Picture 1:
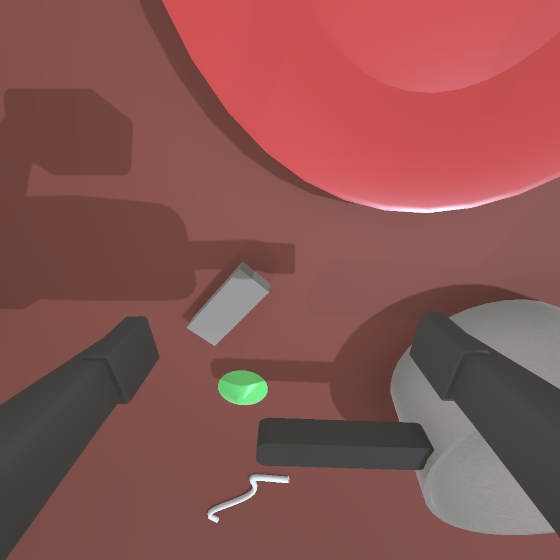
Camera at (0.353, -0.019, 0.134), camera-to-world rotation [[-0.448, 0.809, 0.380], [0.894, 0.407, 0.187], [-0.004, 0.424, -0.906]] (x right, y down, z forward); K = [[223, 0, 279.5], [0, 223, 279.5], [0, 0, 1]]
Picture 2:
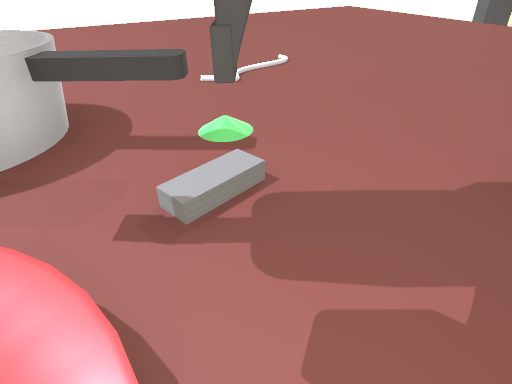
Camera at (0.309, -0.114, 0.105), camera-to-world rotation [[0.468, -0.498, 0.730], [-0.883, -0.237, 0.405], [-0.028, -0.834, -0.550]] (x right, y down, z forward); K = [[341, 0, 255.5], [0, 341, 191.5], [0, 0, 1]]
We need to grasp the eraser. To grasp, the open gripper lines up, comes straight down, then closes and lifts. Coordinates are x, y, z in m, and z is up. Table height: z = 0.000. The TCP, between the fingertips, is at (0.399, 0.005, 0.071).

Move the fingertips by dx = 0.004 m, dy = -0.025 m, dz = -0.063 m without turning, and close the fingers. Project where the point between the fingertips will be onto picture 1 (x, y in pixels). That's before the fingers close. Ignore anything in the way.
(242, 257)

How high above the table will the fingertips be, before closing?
0.007 m

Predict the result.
It slips out as the fingers close.
